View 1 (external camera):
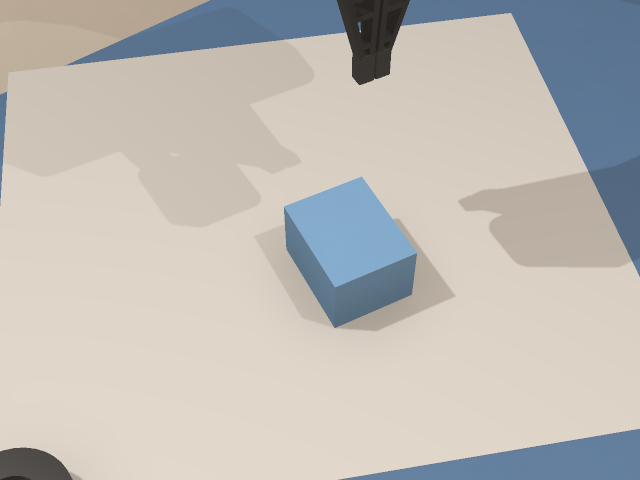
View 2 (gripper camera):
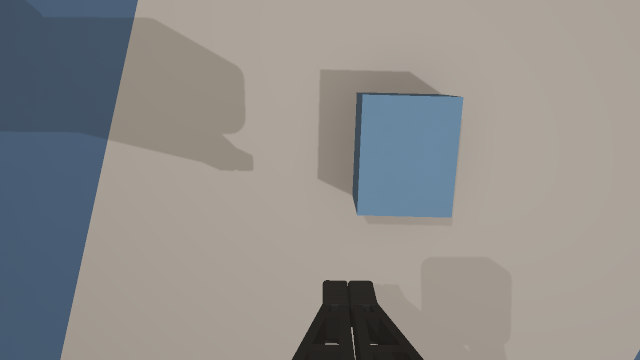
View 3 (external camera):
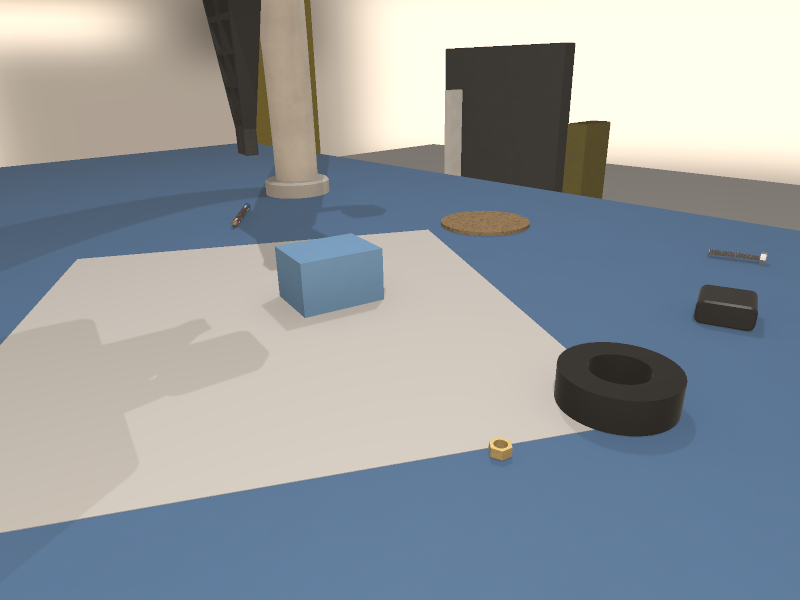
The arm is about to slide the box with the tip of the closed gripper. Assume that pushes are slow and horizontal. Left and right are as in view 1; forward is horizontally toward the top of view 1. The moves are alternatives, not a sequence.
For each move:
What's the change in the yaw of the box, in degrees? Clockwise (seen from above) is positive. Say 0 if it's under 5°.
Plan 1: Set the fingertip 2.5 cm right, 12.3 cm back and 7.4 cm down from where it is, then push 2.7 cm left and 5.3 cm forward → 0
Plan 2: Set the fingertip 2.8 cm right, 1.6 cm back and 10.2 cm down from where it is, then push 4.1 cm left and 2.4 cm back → -24
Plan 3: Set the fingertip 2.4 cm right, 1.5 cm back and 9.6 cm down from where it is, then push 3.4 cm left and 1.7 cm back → -26
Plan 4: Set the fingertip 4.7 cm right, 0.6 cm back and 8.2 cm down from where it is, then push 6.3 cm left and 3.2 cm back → -30
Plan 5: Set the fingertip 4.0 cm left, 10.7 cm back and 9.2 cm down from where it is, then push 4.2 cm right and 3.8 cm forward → -44
